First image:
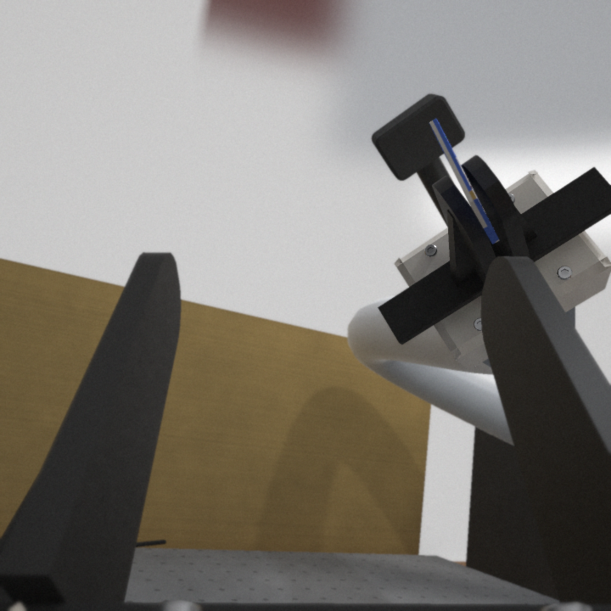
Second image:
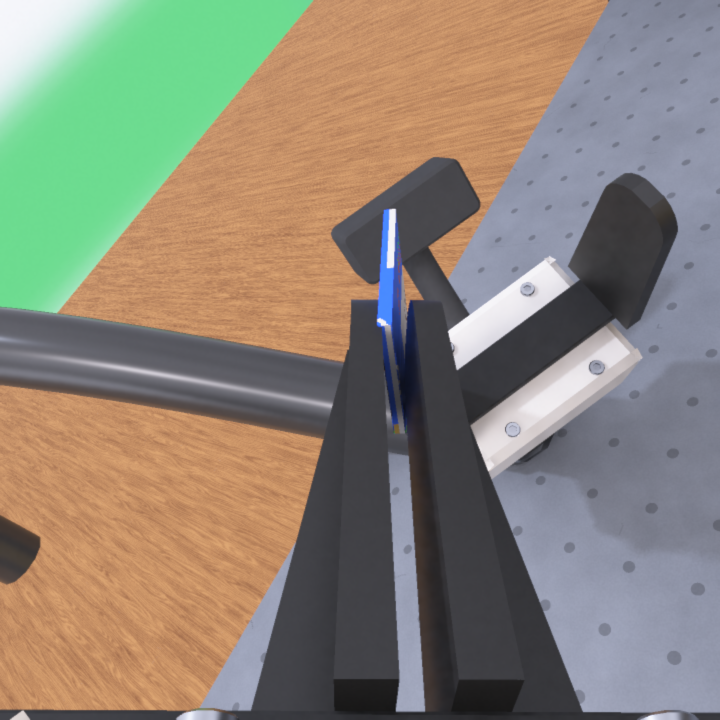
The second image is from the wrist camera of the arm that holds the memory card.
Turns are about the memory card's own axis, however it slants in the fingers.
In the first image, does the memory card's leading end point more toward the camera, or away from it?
toward

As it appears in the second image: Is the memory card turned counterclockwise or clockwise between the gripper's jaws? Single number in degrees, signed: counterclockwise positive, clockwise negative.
+9

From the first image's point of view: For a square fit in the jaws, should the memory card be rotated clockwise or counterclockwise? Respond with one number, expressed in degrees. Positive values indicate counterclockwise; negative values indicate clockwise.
+9
